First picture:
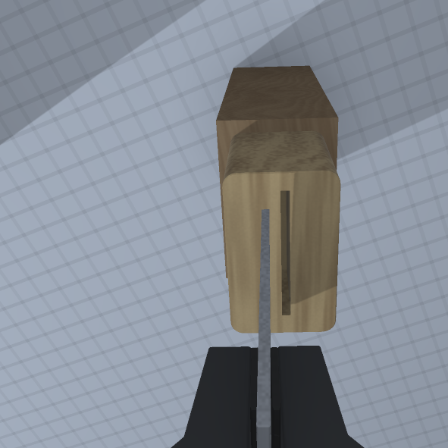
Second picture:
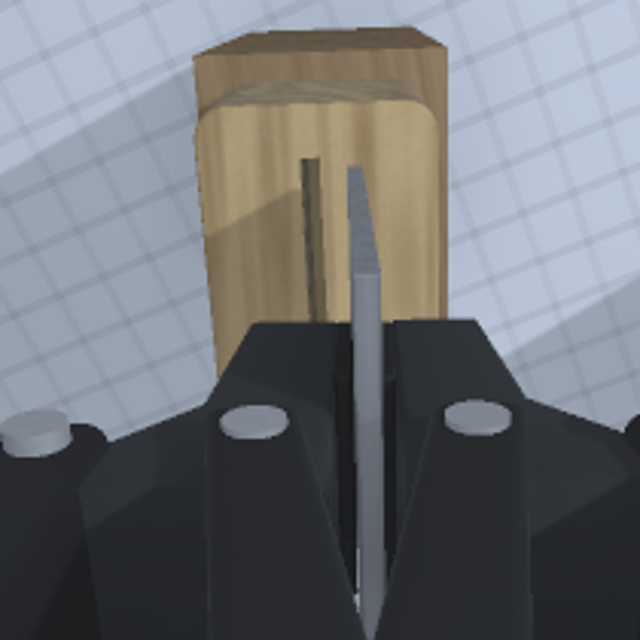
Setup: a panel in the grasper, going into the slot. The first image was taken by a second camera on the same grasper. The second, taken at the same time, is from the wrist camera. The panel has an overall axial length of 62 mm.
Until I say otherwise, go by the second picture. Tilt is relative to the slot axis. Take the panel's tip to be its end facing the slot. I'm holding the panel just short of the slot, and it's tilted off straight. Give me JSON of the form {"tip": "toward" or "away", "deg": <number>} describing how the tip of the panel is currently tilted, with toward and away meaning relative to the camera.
{"tip": "away", "deg": 2}
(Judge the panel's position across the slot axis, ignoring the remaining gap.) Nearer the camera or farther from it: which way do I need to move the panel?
Farther from it.
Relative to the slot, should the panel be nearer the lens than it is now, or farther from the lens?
Farther
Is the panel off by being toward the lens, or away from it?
Toward the lens, 1 mm.
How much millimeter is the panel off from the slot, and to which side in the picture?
6 mm to the right
